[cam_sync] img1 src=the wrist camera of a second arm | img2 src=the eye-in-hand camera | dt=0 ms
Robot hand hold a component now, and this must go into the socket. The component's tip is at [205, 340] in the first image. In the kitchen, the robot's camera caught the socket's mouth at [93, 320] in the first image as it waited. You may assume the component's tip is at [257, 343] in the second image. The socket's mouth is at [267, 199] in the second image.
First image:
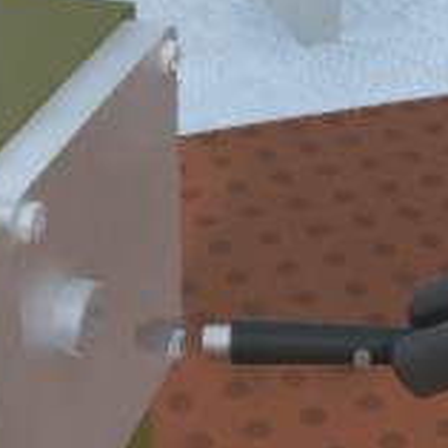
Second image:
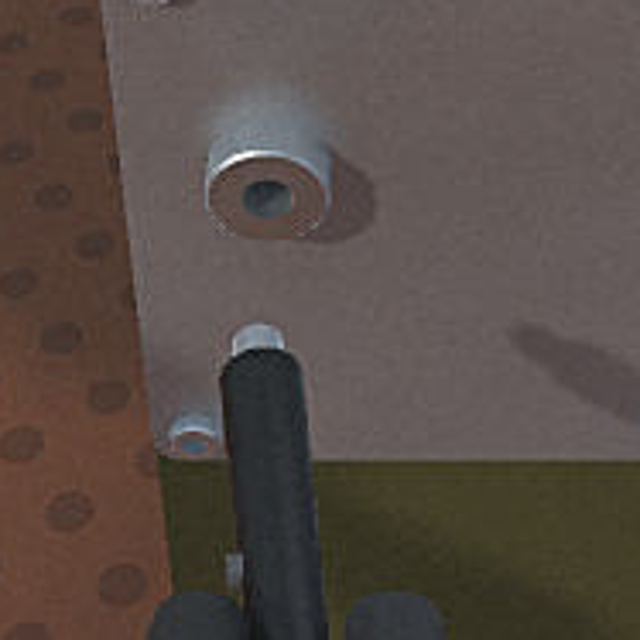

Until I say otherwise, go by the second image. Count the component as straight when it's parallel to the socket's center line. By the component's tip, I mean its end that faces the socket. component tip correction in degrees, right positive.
6
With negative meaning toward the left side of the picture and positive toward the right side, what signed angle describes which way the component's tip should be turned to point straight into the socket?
+6°
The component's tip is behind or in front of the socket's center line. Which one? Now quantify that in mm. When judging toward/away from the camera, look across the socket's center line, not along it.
In front, 1.3 mm
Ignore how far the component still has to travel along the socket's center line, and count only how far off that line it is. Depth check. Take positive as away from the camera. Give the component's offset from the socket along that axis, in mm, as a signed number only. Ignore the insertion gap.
-1.3
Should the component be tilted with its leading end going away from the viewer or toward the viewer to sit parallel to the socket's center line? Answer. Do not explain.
Toward
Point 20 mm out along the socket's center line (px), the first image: [201, 345]
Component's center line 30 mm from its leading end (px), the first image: [383, 345]
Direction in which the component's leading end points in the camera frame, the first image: [-0.98, -0.02, 0.21]
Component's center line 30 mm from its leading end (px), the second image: [284, 600]
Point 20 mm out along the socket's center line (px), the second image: [257, 346]
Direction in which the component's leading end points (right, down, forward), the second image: [-0.12, -0.47, 0.87]
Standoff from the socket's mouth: 20.7 mm
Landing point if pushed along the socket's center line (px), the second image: [267, 190]
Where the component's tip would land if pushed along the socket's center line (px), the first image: [93, 314]
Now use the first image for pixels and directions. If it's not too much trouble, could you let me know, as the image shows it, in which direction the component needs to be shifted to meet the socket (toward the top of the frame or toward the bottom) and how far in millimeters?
Toward the bottom of the frame, 1.0 mm
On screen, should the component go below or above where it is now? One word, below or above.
below
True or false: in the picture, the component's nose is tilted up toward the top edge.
False
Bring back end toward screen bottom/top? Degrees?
Toward screen bottom, 11°
